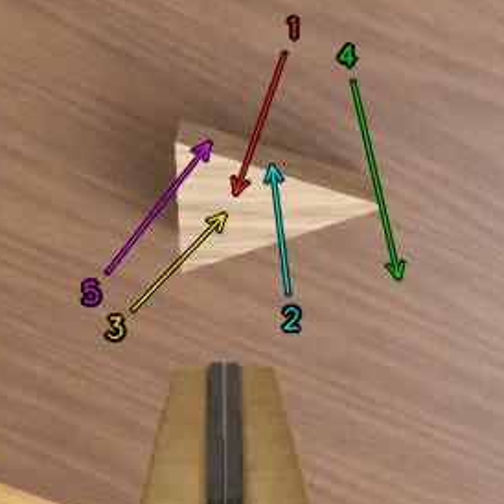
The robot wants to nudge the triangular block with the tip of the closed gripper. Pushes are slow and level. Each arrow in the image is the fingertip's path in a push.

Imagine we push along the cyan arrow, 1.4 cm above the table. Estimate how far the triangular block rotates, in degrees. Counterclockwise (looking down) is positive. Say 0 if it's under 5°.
31
